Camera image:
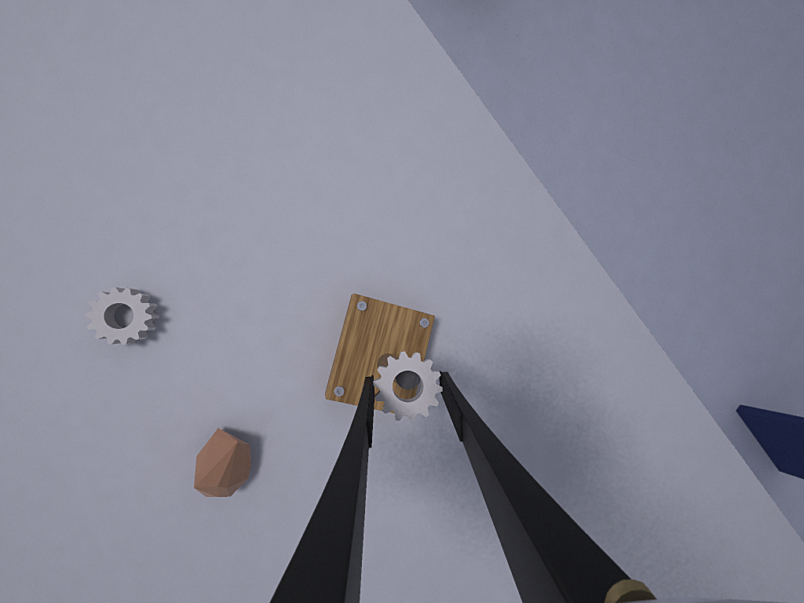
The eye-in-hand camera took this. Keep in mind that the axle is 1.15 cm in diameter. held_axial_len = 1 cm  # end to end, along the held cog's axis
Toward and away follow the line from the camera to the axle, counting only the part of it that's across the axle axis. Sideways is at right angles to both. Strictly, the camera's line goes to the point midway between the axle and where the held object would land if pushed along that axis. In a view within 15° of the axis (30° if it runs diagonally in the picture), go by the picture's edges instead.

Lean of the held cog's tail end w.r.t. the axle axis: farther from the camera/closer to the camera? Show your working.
If it were straight, the held cog would be seen about 18° from end-on
It's seen about 5° from end-on
Its tail end leans 18 - 5 = 13° closer to the camera, so its leading end points farther from the camera
Answer: closer
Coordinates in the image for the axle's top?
(408, 376)
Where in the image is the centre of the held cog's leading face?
(406, 384)
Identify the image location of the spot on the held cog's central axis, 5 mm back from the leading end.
(407, 385)
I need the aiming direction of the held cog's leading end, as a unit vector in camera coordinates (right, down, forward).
[-0.02, 0.14, 0.99]
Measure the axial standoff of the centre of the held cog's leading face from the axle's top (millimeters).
5.3 mm
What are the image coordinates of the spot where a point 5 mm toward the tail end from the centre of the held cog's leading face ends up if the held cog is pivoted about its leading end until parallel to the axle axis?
(410, 386)
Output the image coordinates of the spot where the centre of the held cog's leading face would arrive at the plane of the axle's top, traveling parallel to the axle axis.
(403, 382)
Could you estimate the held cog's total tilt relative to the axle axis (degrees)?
14°
